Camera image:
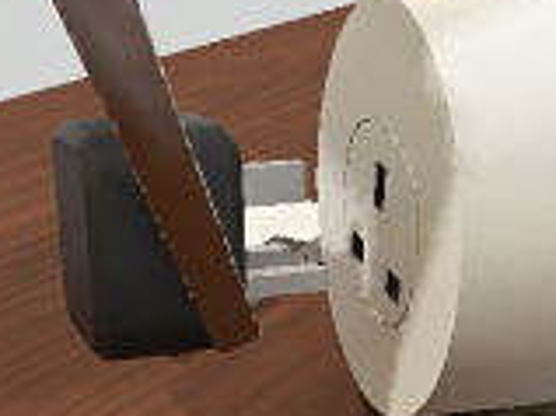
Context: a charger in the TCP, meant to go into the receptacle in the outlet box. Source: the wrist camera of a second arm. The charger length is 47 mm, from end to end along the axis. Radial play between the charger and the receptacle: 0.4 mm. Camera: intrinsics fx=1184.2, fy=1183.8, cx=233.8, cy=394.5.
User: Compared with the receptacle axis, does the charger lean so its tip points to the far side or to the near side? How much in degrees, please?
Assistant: 3 degrees to the far side

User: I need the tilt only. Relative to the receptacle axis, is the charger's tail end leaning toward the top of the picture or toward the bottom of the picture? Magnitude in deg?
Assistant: 1 degree down

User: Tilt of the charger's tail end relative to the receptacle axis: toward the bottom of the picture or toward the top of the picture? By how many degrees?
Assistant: 1 degree down

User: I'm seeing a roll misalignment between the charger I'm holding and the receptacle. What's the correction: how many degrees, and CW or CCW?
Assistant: 10° CW

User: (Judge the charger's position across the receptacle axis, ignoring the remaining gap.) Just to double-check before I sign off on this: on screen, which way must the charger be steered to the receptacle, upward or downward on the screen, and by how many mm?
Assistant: Downward, 1.9 mm

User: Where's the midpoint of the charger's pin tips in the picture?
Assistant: (304, 218)

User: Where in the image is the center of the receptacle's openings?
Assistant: (377, 222)

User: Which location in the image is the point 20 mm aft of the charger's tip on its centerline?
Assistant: (208, 227)

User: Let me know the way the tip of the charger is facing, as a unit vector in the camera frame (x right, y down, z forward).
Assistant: [0.96, -0.13, 0.26]

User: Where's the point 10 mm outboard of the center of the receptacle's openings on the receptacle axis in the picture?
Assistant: (330, 226)

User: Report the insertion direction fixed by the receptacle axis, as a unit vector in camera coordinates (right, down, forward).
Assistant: [0.97, -0.10, 0.20]

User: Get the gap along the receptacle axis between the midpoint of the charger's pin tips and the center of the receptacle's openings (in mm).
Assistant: 15.1

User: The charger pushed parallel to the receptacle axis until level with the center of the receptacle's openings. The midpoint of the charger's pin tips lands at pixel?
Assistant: (375, 213)

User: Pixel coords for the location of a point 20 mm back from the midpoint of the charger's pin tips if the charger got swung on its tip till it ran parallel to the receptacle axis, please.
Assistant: (206, 225)

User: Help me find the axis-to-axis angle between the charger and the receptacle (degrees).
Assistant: 4
